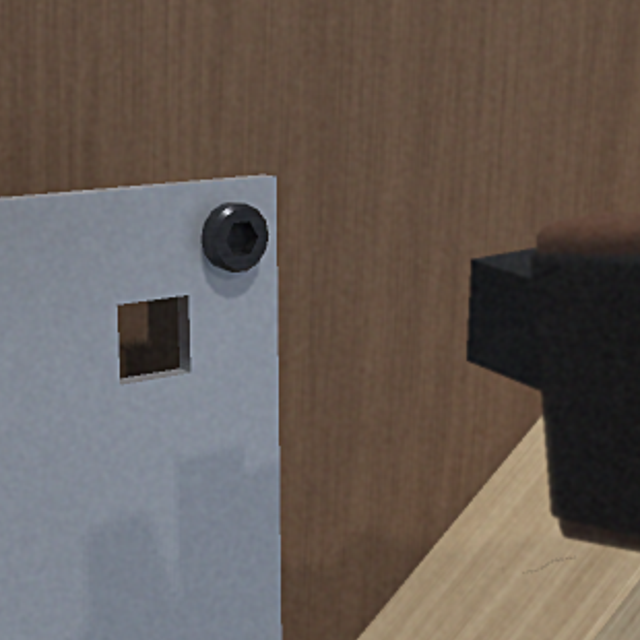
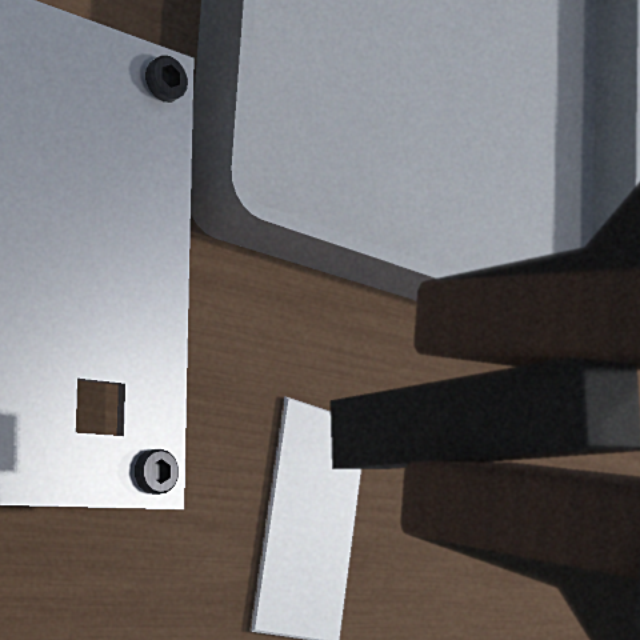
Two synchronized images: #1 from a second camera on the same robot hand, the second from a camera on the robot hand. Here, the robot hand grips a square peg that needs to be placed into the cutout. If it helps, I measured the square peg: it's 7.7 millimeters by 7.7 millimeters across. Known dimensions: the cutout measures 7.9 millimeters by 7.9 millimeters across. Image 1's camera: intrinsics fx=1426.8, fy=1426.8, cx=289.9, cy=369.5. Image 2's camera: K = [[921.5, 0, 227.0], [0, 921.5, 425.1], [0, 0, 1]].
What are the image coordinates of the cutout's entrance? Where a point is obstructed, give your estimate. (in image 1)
(154, 339)
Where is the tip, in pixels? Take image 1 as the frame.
(505, 301)
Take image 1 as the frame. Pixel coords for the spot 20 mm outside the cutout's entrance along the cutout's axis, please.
(268, 382)
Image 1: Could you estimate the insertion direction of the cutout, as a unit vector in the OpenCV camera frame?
[-0.57, -0.20, 0.80]
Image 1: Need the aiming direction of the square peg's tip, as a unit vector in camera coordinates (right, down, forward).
[-0.56, -0.27, 0.79]
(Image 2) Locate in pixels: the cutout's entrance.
(101, 407)
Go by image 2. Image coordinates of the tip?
(355, 435)
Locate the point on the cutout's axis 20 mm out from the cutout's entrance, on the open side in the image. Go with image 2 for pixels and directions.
(175, 394)
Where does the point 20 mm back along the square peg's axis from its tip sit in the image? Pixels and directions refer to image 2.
(489, 419)
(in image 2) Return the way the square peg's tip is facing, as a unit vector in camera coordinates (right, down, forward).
[-0.52, 0.09, 0.85]
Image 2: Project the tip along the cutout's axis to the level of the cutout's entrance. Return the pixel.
(159, 452)
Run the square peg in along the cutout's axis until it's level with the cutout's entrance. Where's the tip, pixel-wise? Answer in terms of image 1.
(205, 231)
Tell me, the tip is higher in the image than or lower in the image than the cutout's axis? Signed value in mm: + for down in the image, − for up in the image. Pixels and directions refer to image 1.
-11.6
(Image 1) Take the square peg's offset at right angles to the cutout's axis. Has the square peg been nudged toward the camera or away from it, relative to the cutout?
Away from it
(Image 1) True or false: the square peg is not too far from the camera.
False
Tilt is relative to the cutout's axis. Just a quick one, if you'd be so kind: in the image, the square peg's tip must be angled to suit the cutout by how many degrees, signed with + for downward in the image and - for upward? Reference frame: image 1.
+4°
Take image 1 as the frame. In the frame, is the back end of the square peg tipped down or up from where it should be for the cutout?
down
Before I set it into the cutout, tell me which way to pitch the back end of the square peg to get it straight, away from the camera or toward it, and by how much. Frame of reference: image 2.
Away from the camera by 4°
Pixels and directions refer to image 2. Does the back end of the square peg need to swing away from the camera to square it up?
Yes
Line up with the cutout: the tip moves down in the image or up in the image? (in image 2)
Up
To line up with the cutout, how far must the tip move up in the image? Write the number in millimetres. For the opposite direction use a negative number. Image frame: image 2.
7.7
